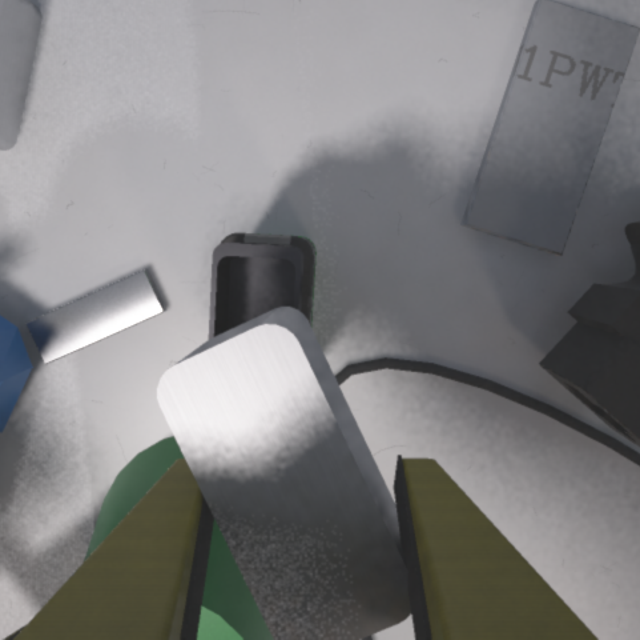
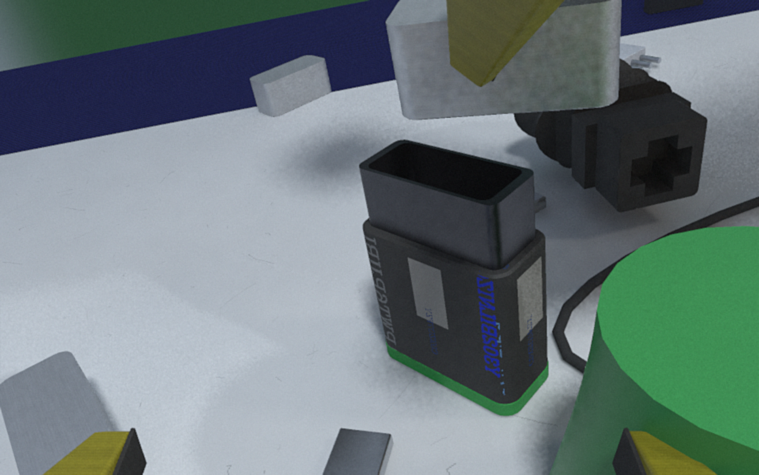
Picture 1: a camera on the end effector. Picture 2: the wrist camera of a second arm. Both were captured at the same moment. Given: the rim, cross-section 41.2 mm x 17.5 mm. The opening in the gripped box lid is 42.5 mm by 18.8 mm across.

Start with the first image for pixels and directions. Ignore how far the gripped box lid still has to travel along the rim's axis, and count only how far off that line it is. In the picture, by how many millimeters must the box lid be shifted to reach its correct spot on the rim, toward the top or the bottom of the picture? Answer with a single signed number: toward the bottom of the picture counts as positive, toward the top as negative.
-12.9 mm
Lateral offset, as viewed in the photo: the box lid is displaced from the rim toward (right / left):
Right
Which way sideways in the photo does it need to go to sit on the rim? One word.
left
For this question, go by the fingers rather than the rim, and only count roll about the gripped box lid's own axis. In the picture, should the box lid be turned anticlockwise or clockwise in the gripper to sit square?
clockwise
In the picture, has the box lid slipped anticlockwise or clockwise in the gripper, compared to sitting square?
anticlockwise
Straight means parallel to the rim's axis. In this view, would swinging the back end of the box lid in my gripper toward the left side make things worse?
Yes
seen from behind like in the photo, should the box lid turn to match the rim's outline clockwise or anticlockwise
clockwise
